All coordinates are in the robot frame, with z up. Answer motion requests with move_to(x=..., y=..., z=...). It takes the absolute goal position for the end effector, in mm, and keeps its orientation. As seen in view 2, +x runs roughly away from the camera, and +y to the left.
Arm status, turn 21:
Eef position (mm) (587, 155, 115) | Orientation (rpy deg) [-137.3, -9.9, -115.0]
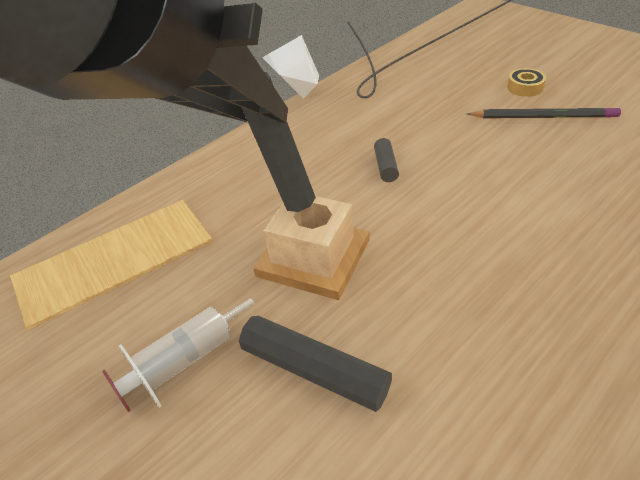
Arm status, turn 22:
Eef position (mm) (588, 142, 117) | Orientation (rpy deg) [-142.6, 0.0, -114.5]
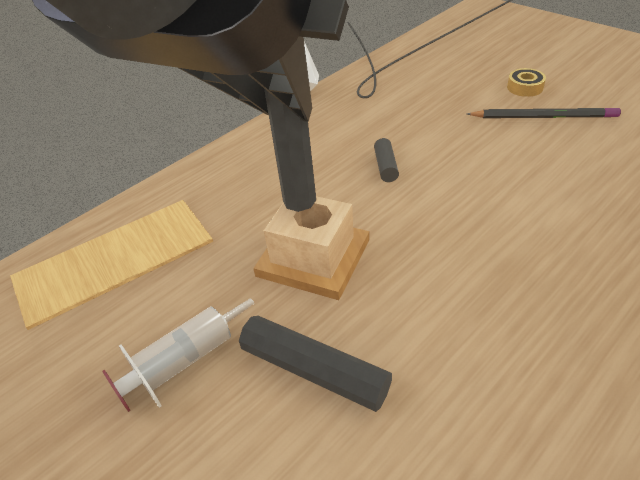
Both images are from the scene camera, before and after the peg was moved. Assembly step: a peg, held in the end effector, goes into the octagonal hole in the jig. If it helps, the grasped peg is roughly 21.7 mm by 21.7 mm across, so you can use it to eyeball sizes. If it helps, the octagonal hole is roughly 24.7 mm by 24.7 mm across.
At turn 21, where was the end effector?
(587, 155, 115)
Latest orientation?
[-142.6, 0.0, -114.5]
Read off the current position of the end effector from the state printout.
(588, 142, 117)
